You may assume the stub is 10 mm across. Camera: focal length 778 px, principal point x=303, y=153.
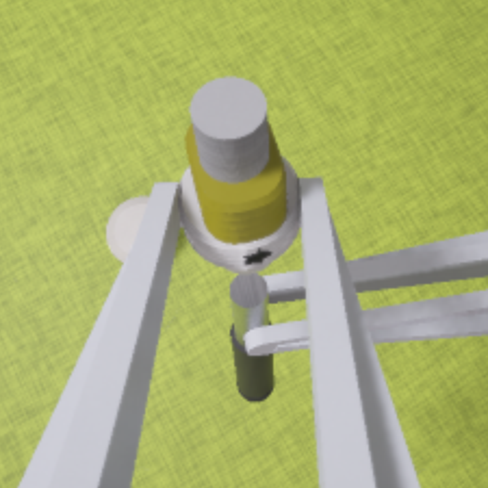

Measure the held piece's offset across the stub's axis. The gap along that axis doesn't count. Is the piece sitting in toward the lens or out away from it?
out
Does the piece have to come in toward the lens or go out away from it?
in
